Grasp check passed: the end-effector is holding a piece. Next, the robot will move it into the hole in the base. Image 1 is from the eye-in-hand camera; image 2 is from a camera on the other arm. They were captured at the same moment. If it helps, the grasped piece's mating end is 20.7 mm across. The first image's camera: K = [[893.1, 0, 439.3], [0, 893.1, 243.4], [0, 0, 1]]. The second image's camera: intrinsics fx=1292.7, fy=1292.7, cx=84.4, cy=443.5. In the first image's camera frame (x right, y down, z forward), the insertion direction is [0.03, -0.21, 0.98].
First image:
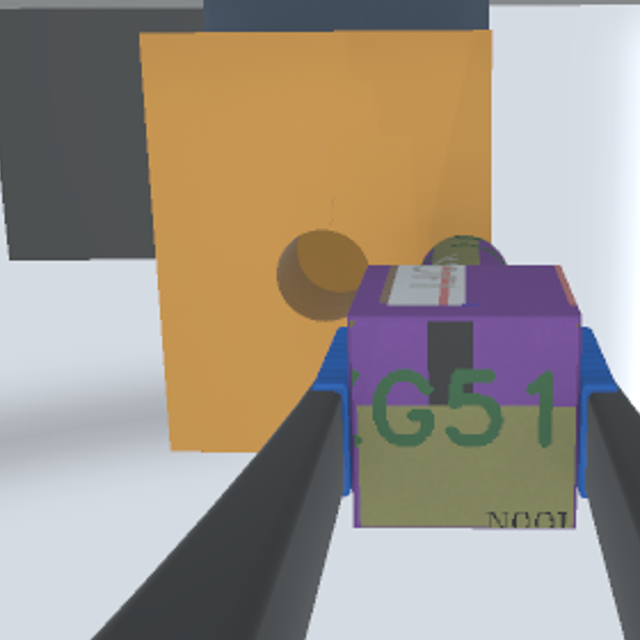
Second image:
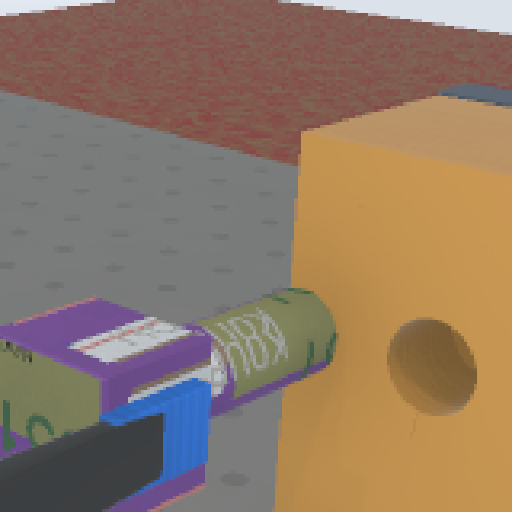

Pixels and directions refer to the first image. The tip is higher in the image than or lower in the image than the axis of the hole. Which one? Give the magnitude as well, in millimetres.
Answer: Higher, 0.4 mm
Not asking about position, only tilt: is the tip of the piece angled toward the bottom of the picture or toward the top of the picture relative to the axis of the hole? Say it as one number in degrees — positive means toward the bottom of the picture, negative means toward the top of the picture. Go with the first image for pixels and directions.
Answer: -1
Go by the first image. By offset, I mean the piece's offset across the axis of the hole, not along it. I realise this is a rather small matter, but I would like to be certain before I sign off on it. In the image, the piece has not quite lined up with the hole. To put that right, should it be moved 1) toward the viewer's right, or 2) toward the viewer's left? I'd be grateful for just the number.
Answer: 2
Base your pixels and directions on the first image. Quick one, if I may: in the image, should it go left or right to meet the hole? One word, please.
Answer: left
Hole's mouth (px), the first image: (323, 276)
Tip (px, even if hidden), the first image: (464, 277)
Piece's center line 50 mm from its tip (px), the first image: (464, 351)
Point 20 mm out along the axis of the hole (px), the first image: (309, 299)
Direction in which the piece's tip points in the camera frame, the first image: [0.03, -0.23, 0.97]
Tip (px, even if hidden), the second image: (305, 329)
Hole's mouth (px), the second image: (430, 367)
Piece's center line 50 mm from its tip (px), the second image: (157, 387)
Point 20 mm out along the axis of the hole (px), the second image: (376, 394)
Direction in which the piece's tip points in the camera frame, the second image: [0.72, -0.30, 0.62]
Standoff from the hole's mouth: 1.4 mm
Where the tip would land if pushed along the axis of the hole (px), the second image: (309, 327)
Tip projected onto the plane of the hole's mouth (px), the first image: (464, 275)
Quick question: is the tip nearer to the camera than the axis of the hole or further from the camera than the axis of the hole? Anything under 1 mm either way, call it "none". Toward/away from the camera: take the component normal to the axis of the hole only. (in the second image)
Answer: Further
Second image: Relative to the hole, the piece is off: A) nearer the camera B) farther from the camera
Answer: B
